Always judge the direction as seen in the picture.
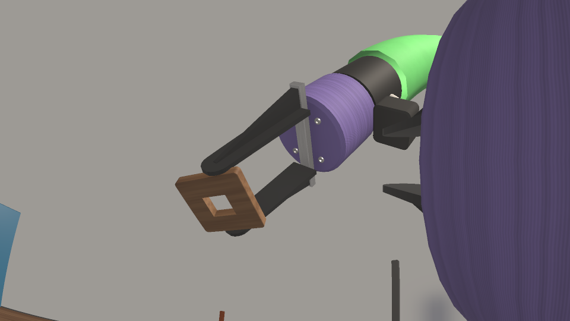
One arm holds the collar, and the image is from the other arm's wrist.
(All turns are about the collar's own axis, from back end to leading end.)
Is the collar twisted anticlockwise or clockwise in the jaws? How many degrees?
11° anticlockwise
